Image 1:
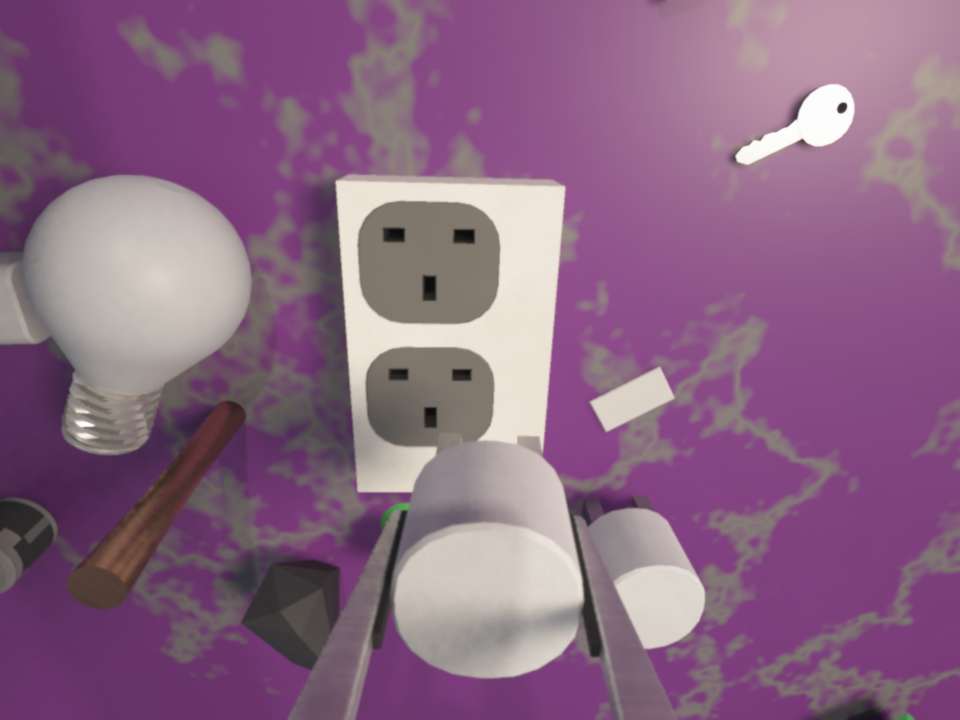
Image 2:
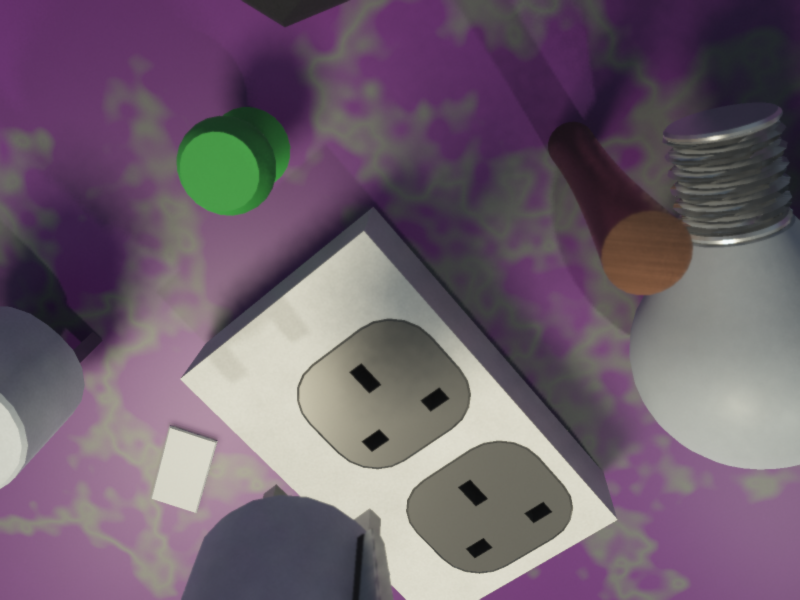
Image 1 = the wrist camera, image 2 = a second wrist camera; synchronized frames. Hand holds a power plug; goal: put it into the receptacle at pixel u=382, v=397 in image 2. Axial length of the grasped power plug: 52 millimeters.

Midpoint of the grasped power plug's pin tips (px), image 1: x=488, y=468
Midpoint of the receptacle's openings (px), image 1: x=430, y=399
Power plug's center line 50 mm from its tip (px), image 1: x=486, y=600
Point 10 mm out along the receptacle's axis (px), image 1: x=429, y=412
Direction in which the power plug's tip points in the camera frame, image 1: [0.02, -0.36, 0.93]
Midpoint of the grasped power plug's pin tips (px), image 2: x=304, y=518
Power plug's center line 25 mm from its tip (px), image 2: x=289, y=595
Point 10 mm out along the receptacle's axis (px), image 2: x=379, y=415
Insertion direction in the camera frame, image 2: [0.07, -0.38, 0.92]
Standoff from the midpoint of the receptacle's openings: 40.5 mm
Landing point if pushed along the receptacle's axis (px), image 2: x=331, y=426
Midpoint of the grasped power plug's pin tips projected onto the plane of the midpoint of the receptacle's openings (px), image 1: x=481, y=403

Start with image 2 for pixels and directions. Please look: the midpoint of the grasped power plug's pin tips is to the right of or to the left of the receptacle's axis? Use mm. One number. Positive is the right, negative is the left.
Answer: -12.3

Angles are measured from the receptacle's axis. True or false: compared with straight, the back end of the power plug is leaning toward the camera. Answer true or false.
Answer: true

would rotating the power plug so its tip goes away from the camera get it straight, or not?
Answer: no

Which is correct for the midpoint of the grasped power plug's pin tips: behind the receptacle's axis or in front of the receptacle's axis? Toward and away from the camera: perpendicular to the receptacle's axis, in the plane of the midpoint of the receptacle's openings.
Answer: Behind

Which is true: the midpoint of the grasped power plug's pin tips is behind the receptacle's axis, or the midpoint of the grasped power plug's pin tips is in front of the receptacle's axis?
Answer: Behind

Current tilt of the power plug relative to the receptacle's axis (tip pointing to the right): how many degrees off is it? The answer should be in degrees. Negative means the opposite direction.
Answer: -4

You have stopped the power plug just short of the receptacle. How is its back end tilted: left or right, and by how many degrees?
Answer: Right, 4°
